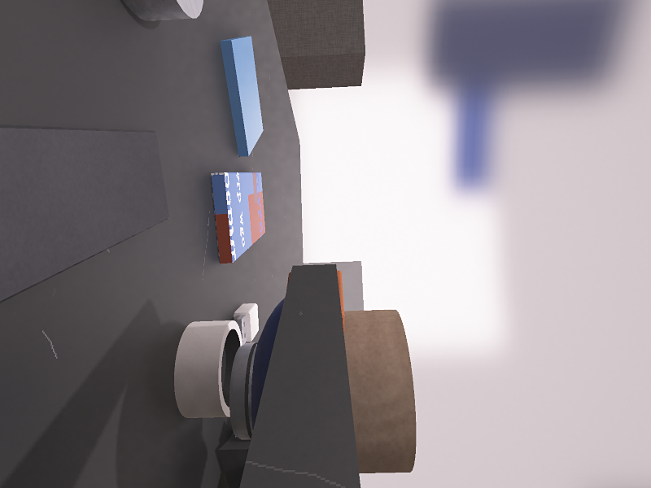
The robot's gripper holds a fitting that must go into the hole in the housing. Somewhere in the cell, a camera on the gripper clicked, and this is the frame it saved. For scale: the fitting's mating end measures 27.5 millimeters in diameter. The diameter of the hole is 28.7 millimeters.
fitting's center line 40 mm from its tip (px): (372, 385)
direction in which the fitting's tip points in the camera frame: [-1.00, 0.04, 0.03]
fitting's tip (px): (241, 389)
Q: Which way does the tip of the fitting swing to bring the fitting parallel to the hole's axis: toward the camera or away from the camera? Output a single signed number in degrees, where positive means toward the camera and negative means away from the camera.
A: 0.0
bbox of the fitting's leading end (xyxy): [229, 345, 250, 437]
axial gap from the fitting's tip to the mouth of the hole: 11 mm
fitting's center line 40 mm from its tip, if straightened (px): (372, 385)
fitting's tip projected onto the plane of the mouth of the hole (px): (207, 390)
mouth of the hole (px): (232, 366)
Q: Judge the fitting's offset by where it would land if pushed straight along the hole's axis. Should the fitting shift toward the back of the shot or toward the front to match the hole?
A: Toward the back
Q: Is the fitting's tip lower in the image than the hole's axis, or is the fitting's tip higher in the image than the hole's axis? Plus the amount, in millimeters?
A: lower, 7 mm
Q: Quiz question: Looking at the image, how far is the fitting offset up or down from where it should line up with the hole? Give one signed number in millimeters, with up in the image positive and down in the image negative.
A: -7 mm
